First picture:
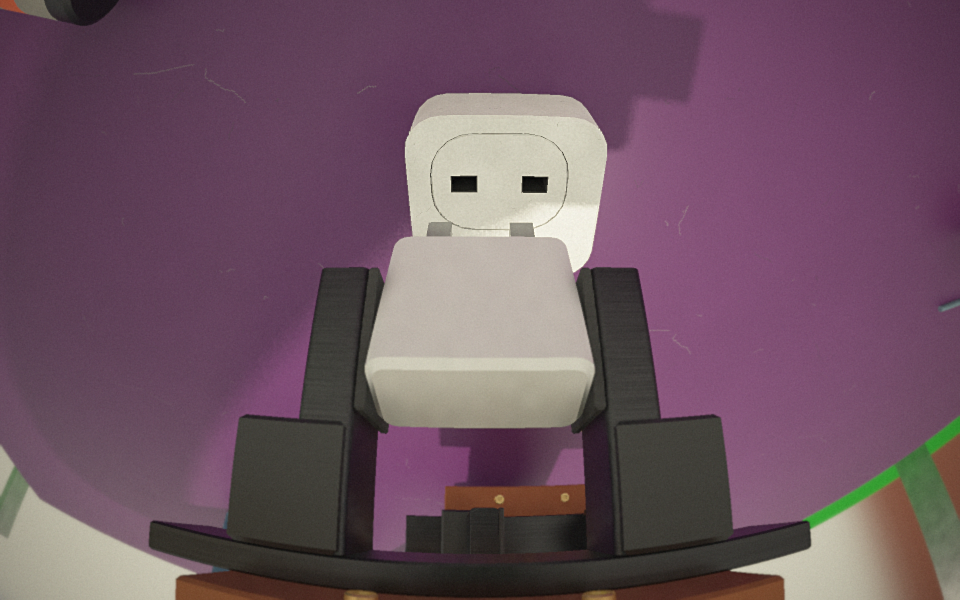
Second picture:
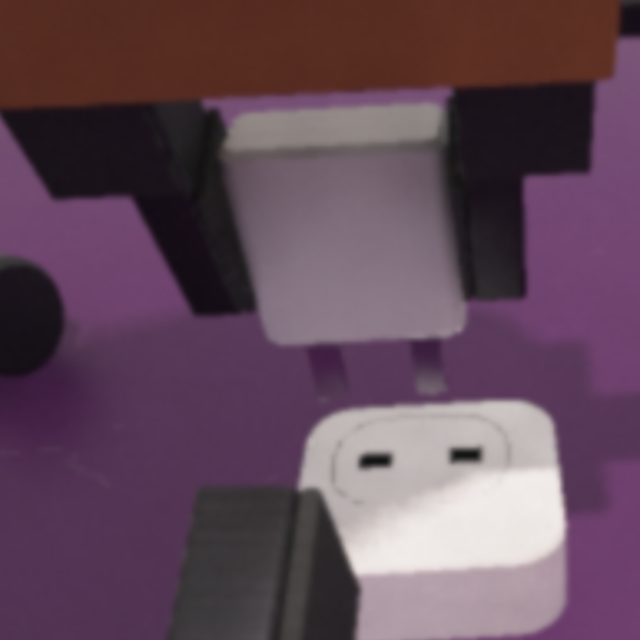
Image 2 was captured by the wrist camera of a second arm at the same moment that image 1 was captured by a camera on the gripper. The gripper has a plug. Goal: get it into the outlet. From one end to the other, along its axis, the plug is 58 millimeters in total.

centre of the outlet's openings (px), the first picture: (499, 184)
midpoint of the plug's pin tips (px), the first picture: (480, 227)
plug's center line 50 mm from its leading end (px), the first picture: (479, 369)
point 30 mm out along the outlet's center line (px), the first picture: (503, 237)
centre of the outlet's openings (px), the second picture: (420, 457)
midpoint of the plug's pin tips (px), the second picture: (383, 391)
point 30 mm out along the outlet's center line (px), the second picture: (404, 351)
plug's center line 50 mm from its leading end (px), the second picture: (342, 168)
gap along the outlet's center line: 21.4 mm
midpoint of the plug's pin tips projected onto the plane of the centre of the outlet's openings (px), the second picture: (396, 465)
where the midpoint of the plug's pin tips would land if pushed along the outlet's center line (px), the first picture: (480, 190)

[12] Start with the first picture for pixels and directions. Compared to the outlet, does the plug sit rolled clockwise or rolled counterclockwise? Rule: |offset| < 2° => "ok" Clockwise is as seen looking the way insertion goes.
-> ok

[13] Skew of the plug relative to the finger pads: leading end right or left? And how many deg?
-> 0°

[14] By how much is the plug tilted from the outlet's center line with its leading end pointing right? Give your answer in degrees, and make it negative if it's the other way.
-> 0

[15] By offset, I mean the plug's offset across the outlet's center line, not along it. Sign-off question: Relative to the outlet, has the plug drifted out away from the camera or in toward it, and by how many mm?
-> Out away from the camera, 2.0 mm

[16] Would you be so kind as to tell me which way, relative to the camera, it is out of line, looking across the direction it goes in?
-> Away from the camera
